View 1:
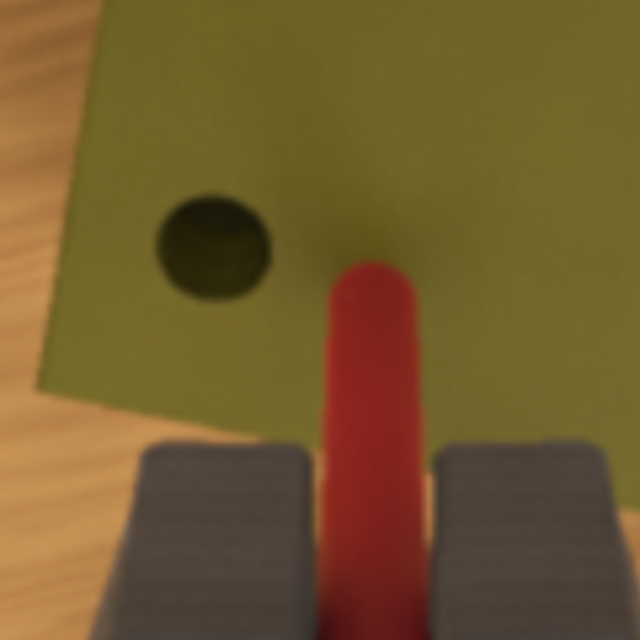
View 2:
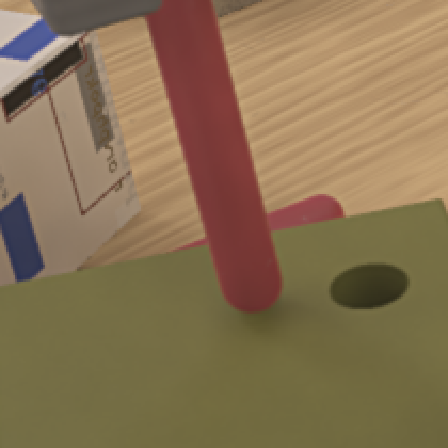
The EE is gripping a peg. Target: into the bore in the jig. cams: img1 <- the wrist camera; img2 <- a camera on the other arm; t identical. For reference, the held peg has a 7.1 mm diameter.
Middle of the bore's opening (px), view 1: (213, 249)
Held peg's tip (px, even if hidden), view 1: (373, 286)
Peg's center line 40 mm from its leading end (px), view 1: (373, 570)
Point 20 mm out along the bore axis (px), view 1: (187, 364)
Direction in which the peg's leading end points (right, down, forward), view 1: [0.00, -0.39, 0.92]
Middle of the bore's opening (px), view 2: (369, 286)
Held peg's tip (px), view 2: (257, 307)
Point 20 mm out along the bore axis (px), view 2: (344, 140)
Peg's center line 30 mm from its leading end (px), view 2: (197, 79)
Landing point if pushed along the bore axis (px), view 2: (258, 308)
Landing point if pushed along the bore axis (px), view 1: (373, 285)
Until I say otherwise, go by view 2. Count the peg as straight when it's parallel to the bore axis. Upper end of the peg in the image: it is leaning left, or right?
left
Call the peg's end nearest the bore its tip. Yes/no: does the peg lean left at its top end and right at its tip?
yes
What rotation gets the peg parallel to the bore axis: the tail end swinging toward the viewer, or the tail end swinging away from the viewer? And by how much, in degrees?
Toward, 1°
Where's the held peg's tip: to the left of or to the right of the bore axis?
Left
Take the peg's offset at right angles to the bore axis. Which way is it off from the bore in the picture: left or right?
Left
